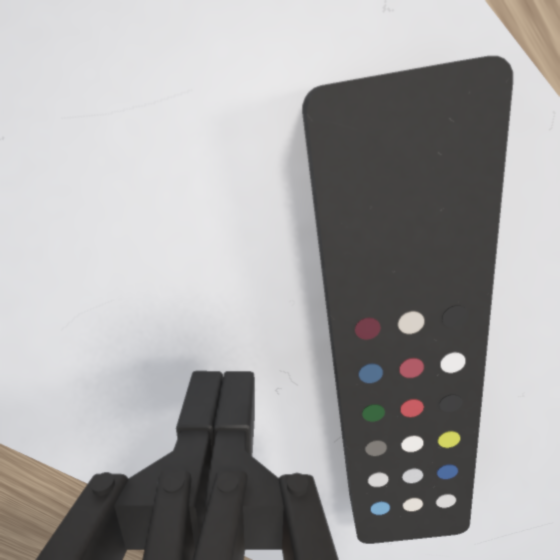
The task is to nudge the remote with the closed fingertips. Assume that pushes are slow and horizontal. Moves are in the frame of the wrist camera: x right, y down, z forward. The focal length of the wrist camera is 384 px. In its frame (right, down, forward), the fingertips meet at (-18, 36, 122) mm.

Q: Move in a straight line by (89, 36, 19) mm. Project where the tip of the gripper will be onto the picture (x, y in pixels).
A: (474, 477)

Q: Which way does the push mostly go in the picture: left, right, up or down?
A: right

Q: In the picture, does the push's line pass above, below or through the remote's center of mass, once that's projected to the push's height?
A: Below it

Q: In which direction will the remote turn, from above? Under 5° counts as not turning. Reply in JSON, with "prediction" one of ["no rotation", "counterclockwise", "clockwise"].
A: {"prediction": "counterclockwise"}

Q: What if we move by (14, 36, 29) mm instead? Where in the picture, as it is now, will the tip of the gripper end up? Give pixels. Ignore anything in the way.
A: (270, 462)

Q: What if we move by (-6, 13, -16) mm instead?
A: (194, 457)
